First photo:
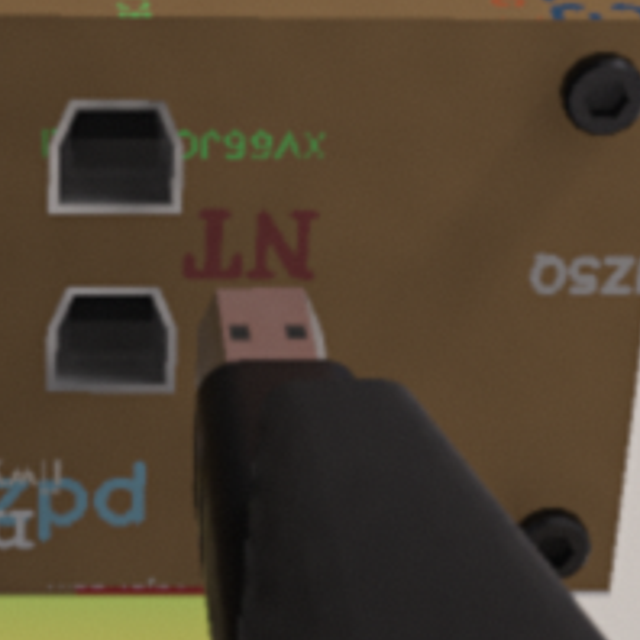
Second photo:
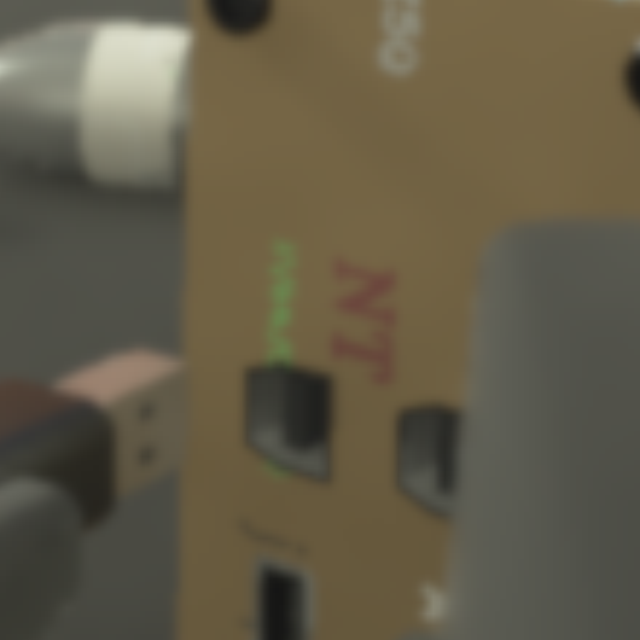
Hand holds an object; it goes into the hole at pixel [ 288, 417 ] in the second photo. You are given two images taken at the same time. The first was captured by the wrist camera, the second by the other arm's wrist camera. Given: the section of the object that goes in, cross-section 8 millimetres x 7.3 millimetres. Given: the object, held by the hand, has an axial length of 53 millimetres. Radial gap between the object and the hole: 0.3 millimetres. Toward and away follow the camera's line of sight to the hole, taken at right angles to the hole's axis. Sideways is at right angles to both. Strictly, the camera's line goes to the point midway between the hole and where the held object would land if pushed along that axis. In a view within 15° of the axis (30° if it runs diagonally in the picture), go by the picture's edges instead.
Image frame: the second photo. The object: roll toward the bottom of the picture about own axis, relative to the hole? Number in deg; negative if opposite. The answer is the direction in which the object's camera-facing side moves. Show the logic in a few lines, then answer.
Across its tip, its midline runs from (150, 451) to (150, 352)
Matched to the hole, that would run from (149, 450) to (151, 353)
So it's rolled about 1° toward the top of the picture
Final answer: -1

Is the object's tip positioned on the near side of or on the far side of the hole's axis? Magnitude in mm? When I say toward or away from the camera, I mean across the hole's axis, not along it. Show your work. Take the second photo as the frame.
The second photo: tip at (150, 402), hole at (288, 417)
The first photo: tip at (257, 334), hole at (116, 157)
Let g be the gap along the axis, d the offset away from the second photo's camera, and s the offset downward in the second photo
s ≈ -5.8 mm
In the second photo it looks 9.0 mm out along the axis: 0.64 g + 0.77 d + 0.01 s = 9.0
In the first photo it looks 12.2 mm out along the axis: 0.42 g - 0.8 d + 0.43 s = 12.2
Solving: g = 22.2 mm, d = -6.7 mm
Final answer: 6.7 mm to the near side

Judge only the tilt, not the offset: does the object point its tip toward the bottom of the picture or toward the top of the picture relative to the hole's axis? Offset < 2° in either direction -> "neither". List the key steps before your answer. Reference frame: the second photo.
Tip at (150, 402)
10 mm back along its center line: (71, 440)
If it were straight, that would be at (67, 439)
The difference has a component of 2.4 px toward the bottom of the picture
At about 13.55 px/mm, that's 2.4 / 13.55 = 0.2 mm
Its back end leans asin(0.2 / 10) = 1° that way, so its tip points toward the top of the picture
Final answer: neither

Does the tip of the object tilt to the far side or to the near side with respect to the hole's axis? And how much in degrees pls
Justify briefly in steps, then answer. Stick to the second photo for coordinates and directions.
If it were straight, the object would be seen about 42° from end-on
It's seen about 40° from end-on
Its back end leans 42 - 40 = 2° to the near side, so its tip points to the far side
Final answer: 2° to the far side
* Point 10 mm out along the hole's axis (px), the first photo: (120, 217)
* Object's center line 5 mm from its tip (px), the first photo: (264, 376)
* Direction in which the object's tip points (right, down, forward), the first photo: [-0.03, -0.44, 0.90]
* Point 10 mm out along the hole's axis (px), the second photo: (217, 452)
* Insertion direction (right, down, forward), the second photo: [0.58, -0.21, 0.79]
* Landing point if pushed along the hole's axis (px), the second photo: (315, 327)
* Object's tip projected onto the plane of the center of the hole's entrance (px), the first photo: (231, 187)
